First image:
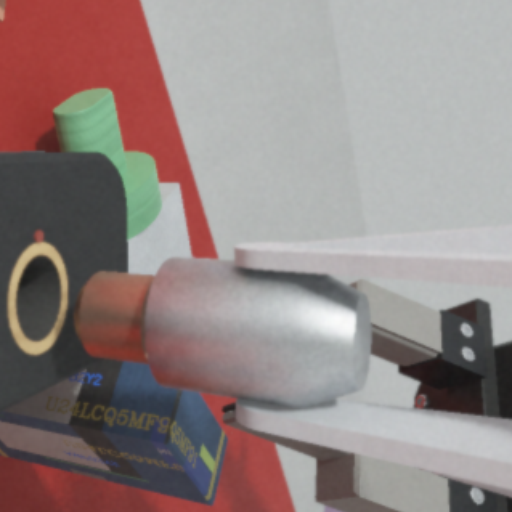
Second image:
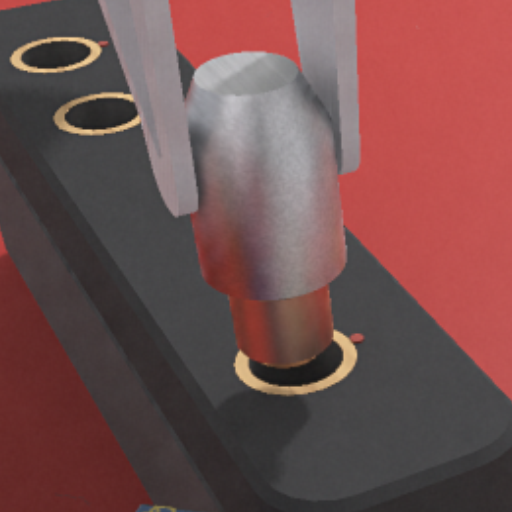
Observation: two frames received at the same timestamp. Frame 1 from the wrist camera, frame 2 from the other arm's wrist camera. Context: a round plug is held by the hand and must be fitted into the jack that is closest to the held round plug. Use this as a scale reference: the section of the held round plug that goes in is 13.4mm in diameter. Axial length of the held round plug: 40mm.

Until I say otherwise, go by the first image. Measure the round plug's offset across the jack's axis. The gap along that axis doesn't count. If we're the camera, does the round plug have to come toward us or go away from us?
toward us
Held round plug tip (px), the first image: [88, 312]
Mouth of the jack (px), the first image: [39, 298]
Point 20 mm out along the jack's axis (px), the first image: [158, 309]
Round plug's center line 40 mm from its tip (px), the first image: [361, 341]
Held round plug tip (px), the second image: [287, 348]
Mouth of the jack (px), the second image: [296, 359]
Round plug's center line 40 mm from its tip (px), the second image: [246, 73]
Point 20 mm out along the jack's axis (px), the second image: [278, 238]
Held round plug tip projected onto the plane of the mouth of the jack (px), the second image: [292, 382]
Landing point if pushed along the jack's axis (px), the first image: [56, 309]

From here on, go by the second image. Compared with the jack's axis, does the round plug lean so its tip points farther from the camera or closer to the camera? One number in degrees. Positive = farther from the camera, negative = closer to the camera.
0.0
